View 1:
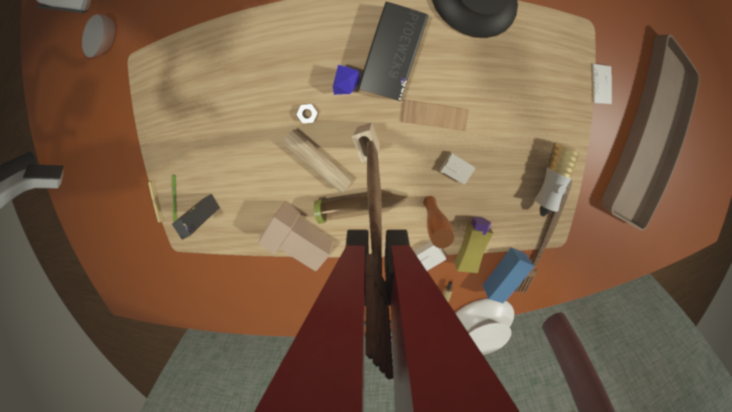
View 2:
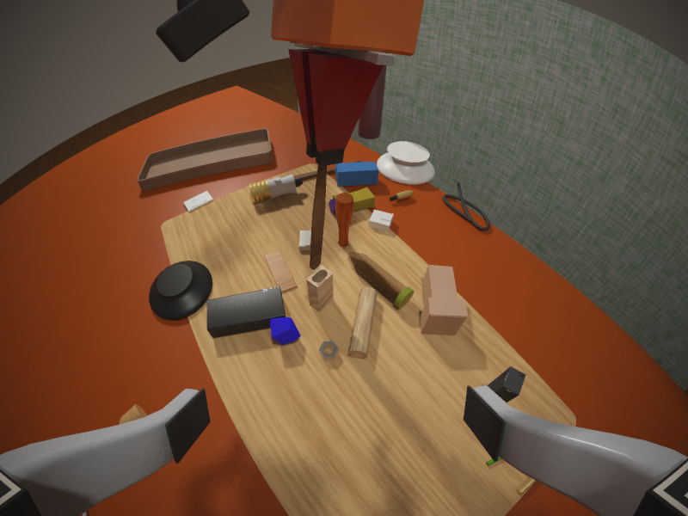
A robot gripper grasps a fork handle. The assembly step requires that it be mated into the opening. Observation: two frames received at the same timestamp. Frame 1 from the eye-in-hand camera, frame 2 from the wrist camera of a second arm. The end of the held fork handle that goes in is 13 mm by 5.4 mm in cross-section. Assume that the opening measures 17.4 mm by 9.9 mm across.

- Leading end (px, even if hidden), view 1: (372,146)
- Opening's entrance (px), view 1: (365,146)
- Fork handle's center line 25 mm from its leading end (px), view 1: (372,160)
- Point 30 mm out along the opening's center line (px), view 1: (363,156)
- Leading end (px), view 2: (315,267)
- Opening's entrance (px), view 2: (319,276)
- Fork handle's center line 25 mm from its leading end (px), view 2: (316,247)
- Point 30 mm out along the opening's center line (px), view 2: (318,255)
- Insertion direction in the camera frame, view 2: [-0.02, 0.66, 0.75]
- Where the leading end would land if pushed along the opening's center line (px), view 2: (315,273)
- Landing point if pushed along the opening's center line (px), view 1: (372,144)
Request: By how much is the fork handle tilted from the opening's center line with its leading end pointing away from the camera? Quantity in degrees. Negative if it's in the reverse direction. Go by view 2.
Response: -6
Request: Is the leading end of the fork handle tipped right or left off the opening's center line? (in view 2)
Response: Left
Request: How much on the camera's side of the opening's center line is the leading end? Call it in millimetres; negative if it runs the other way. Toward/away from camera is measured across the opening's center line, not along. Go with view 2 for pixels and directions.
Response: -4
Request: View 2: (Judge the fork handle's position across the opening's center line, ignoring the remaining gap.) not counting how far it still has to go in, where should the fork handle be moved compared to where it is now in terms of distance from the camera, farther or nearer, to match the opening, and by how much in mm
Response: nearer, 4 mm
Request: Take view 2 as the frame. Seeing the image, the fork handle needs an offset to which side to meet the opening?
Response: The right
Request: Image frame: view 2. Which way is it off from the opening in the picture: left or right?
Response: Left
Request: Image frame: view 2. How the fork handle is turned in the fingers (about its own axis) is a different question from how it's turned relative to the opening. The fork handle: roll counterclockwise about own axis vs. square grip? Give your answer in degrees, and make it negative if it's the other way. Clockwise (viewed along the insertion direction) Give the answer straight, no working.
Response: 20
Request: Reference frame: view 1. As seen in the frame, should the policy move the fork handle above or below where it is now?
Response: Below
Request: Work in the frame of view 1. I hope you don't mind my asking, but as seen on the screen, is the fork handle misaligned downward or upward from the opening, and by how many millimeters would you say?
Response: Upward, 2 mm
